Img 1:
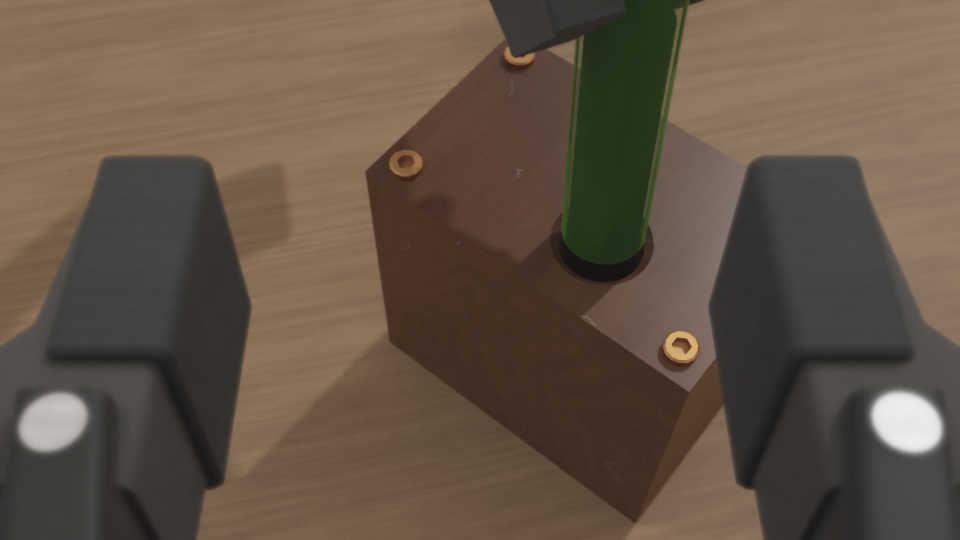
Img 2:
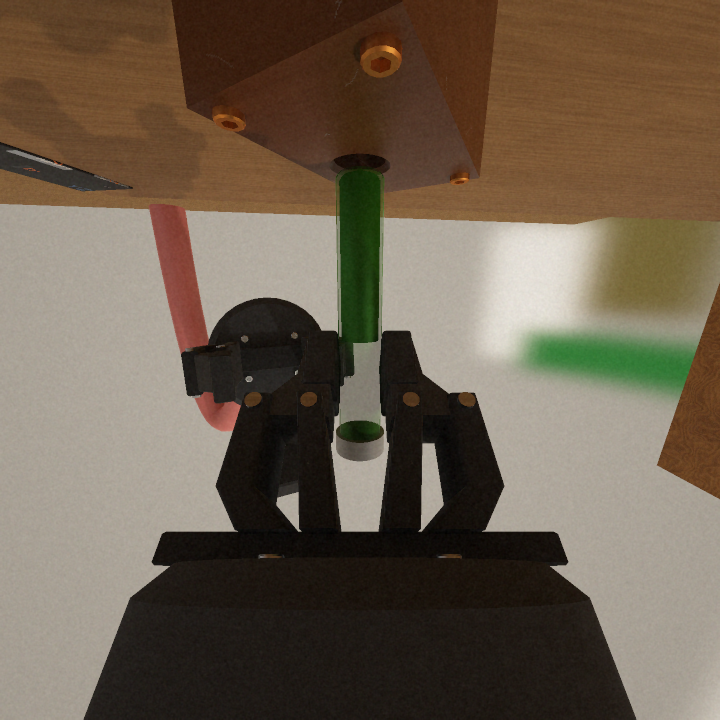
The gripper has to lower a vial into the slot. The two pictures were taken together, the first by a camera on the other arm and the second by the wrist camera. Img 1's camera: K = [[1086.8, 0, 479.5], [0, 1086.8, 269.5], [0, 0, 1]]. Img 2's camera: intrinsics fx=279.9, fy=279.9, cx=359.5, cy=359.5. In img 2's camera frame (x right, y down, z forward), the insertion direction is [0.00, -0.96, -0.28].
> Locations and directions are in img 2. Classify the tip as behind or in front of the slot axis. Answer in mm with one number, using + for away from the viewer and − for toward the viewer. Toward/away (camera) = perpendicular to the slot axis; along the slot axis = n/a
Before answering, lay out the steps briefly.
Img 2: tip at (359, 176), slot at (359, 166)
Img 1: tip at (603, 232), slot at (602, 240)
Let g be the gap along the axis, d the offset away from img 2's camera, and s the offset to the right in img 2
s ≈ 0.0 mm
In img 2 it looks 2.3 mm out along the axis: 0.95 g + 0.32 d = 2.3
In img 1 it looks 1.4 mm out along the axis: 0.54 g - 0.69 d + 0.47 s = 1.4
Solving: g = 2.5 mm, d = -0.1 mm
Answer: -0.1
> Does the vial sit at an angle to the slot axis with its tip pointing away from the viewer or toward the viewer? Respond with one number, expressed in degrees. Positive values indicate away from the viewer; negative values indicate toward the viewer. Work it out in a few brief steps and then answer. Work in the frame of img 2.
If it were straight, the vial would be seen about 73° from end-on
It's seen about 69° from end-on
Its tail end leans 73 - 69 = 4° toward the viewer, so its tip points away from the viewer
Answer: 4
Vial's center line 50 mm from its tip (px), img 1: (630, 24)
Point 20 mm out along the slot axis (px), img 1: (614, 176)
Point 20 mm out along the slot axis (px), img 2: (359, 237)
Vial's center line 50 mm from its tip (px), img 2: (359, 337)
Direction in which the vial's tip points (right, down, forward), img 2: [0.00, -0.98, -0.22]
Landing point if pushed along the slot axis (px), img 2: (359, 166)
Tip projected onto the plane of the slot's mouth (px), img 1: (601, 240)
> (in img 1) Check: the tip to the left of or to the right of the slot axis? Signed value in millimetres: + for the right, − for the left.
-0.1
